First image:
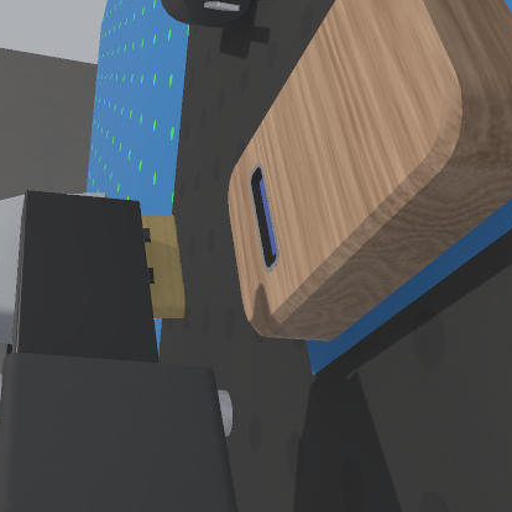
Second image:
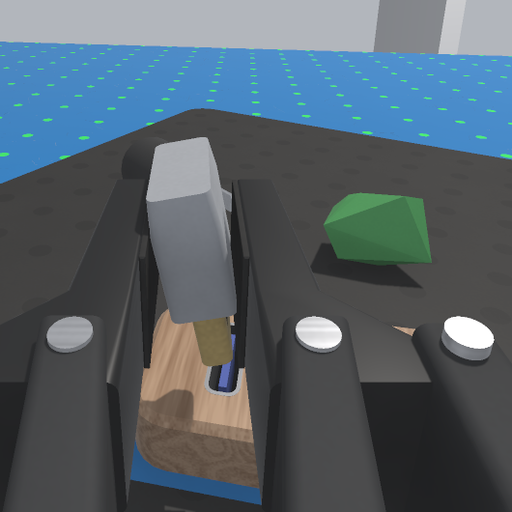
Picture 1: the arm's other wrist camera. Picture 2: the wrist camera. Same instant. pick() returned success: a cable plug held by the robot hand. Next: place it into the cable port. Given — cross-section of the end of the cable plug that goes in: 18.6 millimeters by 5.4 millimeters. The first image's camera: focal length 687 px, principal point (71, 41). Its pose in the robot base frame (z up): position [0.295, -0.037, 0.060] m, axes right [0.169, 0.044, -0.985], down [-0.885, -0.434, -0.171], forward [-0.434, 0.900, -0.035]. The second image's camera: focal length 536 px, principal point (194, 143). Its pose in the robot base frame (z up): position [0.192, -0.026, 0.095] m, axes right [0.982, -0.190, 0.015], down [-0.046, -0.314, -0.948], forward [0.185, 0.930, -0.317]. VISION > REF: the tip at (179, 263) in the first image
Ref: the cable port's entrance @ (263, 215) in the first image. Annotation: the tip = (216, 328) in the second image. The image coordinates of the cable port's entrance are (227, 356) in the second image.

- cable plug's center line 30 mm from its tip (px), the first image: (7, 266)
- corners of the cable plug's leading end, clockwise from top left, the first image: (174, 211), (186, 303), (184, 322), (173, 229)
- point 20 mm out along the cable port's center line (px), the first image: (157, 206)
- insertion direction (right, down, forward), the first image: [0.99, 0.11, 0.09]
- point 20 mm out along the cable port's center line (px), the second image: (229, 279)
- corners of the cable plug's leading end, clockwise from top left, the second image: (201, 298), (227, 294), (233, 364), (202, 368)
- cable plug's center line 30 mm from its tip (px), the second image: (184, 184)
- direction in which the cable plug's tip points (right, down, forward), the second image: [0.19, 0.91, 0.36]
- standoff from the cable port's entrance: 17 mm
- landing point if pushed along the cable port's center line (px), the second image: (214, 394)
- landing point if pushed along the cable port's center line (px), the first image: (270, 270)
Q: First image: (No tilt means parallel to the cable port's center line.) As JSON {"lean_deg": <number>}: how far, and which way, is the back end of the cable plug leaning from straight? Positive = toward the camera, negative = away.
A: {"lean_deg": -9.5}
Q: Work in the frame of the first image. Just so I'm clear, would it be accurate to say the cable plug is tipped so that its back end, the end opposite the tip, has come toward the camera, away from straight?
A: No
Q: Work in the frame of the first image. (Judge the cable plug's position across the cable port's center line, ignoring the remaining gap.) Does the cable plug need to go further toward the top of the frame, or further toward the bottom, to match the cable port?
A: Further toward the top
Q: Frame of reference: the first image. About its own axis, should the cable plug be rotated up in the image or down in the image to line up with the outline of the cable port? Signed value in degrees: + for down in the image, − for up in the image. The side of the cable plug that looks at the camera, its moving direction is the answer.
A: 11.1
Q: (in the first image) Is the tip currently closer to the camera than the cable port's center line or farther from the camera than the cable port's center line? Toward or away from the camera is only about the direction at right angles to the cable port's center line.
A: closer
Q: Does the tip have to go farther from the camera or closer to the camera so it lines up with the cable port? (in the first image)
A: farther
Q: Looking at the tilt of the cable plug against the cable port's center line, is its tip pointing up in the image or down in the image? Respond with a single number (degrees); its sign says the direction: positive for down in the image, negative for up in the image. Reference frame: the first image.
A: -5.3
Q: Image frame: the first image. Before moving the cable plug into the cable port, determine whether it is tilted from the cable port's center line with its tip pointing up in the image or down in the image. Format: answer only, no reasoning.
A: up
